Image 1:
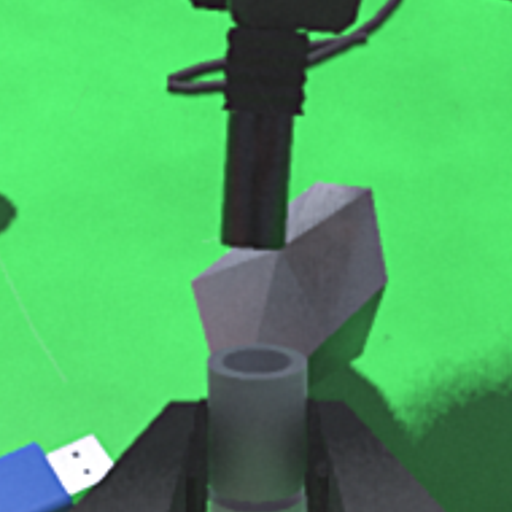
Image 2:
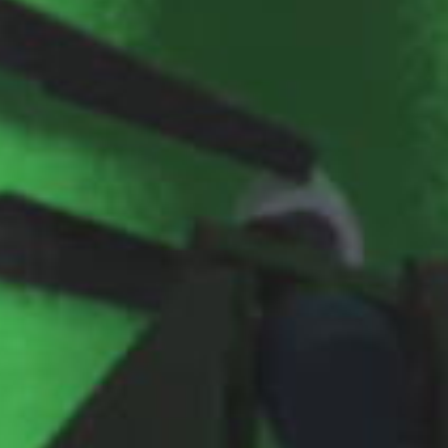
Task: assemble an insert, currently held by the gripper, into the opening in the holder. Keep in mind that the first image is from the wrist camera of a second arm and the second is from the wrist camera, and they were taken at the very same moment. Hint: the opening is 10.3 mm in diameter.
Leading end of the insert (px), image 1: (252, 246)
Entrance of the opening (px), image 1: (256, 360)
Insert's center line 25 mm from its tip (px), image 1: (264, 60)
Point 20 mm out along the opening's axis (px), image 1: (256, 227)
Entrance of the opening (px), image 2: (301, 251)
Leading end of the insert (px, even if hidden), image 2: (266, 253)
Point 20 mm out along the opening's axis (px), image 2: (308, 277)
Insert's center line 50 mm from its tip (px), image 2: (350, 406)
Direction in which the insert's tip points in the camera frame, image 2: [-0.18, -0.17, 0.97]
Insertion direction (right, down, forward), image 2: [-0.06, -0.05, 1.00]
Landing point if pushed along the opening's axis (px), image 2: (262, 231)
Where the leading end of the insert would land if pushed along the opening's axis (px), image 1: (252, 373)
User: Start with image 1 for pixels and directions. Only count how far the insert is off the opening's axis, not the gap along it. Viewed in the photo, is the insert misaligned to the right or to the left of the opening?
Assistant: Left
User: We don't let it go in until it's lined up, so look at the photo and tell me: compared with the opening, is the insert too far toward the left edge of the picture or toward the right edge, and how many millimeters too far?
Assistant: Toward the left edge, 0.6 mm
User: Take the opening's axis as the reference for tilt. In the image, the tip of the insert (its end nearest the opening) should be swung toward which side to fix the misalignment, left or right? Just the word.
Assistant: right
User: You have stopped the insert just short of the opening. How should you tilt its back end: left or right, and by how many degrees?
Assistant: Left, 4°
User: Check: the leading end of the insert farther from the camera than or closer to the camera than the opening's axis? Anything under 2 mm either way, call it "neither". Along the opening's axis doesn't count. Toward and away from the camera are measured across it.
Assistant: Closer
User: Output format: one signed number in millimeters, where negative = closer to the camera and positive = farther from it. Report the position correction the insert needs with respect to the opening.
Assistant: 5.1
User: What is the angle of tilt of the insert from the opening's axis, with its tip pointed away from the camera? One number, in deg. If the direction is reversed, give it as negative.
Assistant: -9
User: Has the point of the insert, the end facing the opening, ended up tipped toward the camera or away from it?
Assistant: Toward the camera
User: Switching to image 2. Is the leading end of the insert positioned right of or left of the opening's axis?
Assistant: Left
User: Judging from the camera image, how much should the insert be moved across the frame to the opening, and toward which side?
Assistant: 4.6 mm toward the right
